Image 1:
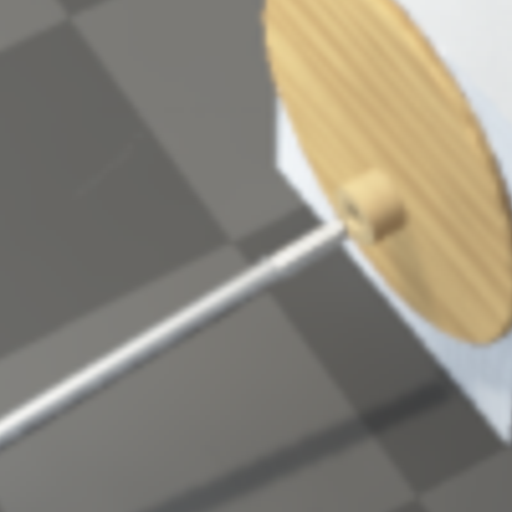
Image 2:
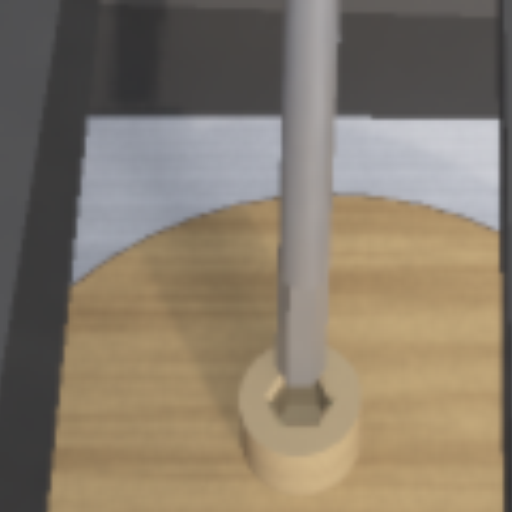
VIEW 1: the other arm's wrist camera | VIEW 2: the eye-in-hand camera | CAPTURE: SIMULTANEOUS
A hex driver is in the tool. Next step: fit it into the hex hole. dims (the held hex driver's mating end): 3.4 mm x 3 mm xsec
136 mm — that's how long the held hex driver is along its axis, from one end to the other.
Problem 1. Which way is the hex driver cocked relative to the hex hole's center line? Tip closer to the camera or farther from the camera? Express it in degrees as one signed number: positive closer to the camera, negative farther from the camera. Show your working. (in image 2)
Tip at [300, 369]
30 mm back along its center line: [310, 49]
If it were straight, that would be at [287, 102]
The difference has a component of 54.5 px farther from the camera
At about 13.76 px/mm, that's 54.5 / 13.76 = 4.0 mm
Its rear end leans asin(4.0 / 30) = 8° that way, so its tip points closer to the camera
Answer: 8
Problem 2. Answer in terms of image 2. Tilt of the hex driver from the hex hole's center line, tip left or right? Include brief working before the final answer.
Tip at [300, 369]
30 mm back along its center line: [310, 49]
If it were straight, that would be at [287, 102]
The difference has a component of 25.9 px right
At about 16.2 px/mm, that's 25.9 / 16.2 = 1.6 mm
Its rear end leans asin(1.6 / 30) = 3° that way, so its tip points left
Answer: left
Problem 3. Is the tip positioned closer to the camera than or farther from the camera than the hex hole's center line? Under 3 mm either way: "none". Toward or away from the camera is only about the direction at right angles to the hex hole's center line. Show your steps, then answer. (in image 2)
Image 2: tip at [300, 369], hex hole at [300, 397]
Image 1: tip at [343, 228], hex hole at [354, 217]
Let g be the gap along the axis, d the offset away from image 2's camera, and s the offset to the right in image 2
s ≈ 0.1 mm
In image 2 it looks 1.8 mm out along the axis: 0.5 g + 0.87 d = 1.8
In image 1 it looks 1.8 mm out along the axis: 0.94 g + 0.28 d + 0.19 s = 1.8
Solving: g = 1.5 mm, d = 1.2 mm
Answer: none
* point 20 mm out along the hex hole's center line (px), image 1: [218, 293]
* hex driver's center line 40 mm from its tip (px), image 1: [68, 394]
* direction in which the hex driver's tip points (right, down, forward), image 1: [0.85, -0.51, 0.12]
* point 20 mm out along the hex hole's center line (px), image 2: [291, 228]
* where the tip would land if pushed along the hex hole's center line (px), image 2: [301, 381]
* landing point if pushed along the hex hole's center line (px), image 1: [353, 222]
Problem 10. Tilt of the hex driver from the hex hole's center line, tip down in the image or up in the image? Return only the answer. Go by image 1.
up
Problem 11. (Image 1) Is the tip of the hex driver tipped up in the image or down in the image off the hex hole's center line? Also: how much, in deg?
up, 2°
